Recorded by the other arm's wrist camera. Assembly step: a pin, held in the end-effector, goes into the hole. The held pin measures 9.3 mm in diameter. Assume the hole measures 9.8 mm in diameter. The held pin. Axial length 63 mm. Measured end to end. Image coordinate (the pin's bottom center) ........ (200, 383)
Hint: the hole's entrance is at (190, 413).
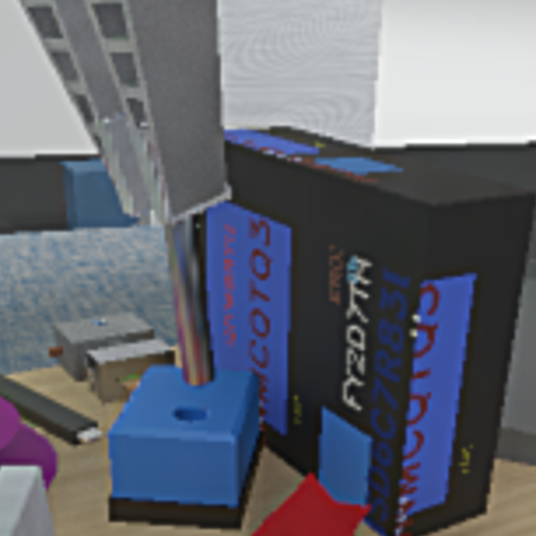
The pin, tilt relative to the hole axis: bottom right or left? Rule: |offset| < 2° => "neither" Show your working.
Bottom at (200, 383)
30 mm back along its center line: (187, 281)
If it were straight, that would be at (197, 281)
The difference has a component of 9.8 px left
At about 3.7 px/mm, that's 9.8 / 3.7 = 2.6 mm
Its top leans asin(2.6 / 30) = 5° that way, so its bottom points right
Answer: Right
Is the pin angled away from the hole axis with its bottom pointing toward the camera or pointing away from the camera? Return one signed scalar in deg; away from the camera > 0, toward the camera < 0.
-1
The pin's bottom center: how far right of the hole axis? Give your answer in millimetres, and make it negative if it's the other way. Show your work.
Bottom at (200, 383), hole at (190, 413)
Gap along the axis ≈ 9.3 mm
Pushed straight in, it lands at (201, 412)
Its miss has a component of 10.2 px right
Scale that way ≈ 3.43 px/mm
Offset = 10.2 / 3.43 = 3.0 mm
Answer: +3.0
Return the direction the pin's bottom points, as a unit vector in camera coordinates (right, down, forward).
[0.05, 0.87, 0.48]
